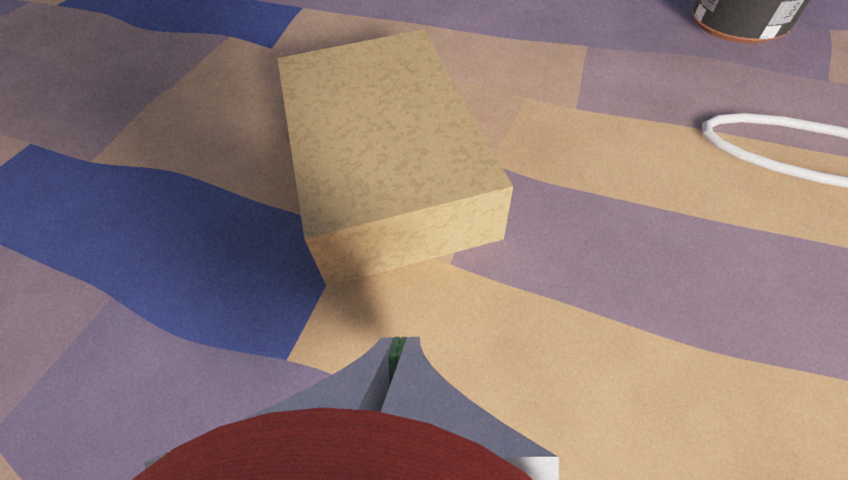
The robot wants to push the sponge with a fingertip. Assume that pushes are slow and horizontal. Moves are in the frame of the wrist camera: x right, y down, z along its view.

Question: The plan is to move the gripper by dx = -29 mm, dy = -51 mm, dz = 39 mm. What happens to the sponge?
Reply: It slides, and turns clockwise by about 15° (seen from above).

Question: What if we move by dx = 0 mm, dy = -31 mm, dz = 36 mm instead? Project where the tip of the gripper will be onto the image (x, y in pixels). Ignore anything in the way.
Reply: (407, 251)

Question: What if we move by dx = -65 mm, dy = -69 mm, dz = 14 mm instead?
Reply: (200, 135)

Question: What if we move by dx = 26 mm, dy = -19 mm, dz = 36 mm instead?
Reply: (478, 286)

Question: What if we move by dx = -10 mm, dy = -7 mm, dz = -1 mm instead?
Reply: (366, 339)
